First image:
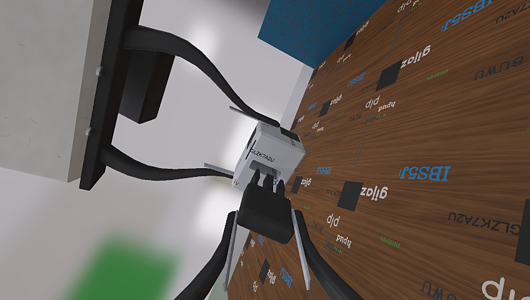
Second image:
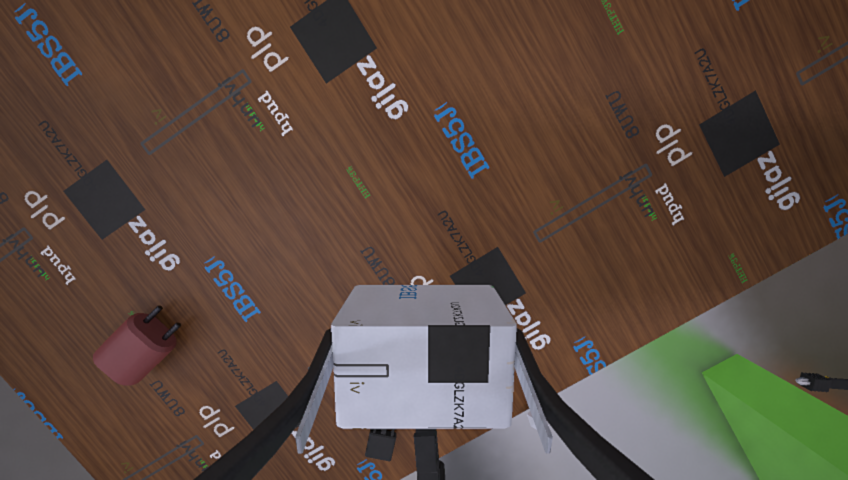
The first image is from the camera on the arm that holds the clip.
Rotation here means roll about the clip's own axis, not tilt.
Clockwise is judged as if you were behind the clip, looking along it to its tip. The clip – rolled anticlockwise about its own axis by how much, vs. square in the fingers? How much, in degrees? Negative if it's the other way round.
-27
